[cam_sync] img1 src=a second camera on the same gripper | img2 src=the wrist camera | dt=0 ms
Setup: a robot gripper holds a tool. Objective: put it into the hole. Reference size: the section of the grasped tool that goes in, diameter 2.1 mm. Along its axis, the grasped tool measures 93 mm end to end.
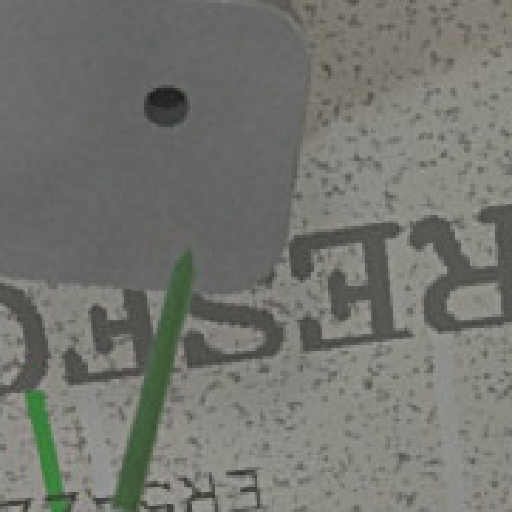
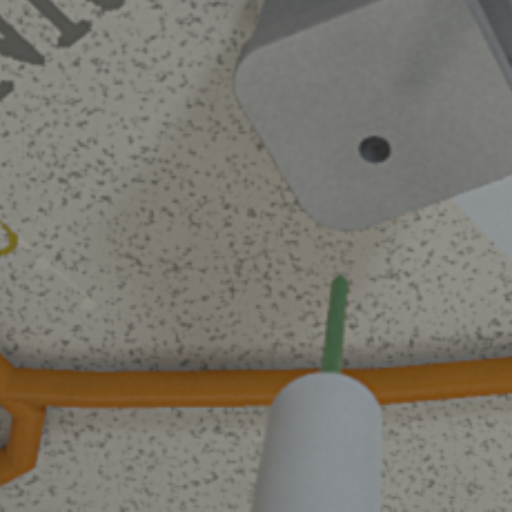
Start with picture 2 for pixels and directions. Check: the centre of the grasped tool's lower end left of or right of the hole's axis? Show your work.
Tip at (340, 274), hole at (374, 149)
Gap along the axis ≈ 27.8 mm
Pushed straight in, it lands at (360, 146)
Its miss has a component of 14.3 px left
Scale that way ≈ 7.34 px/mm
Offset = 14.3 / 7.34 = 1.9 mm
Final answer: Left

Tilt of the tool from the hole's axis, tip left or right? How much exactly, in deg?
Left, 1°

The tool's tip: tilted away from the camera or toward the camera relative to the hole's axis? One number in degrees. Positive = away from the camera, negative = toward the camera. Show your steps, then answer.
If it were straight, the tool would be seen about 38° from end-on
It's seen about 23° from end-on
Its tail end leans 38 - 23 = 15° toward the camera, so its tip points away from the camera
Final answer: 15

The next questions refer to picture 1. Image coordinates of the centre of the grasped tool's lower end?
(189, 249)

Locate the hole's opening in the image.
(166, 106)

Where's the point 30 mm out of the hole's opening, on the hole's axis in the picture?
(174, 246)

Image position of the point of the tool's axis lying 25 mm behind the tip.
(138, 456)

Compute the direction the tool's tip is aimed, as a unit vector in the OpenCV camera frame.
[0.18, -0.60, 0.78]

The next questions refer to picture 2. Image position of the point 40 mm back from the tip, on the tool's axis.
(322, 448)

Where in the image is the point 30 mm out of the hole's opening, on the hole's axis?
(355, 289)

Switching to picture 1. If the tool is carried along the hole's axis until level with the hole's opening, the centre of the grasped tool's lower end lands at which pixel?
(180, 120)

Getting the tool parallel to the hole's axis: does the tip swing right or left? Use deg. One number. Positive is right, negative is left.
-11

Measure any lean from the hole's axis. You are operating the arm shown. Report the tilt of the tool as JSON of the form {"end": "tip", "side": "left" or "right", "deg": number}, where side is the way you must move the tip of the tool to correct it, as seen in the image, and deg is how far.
{"end": "tip", "side": "left", "deg": 11}
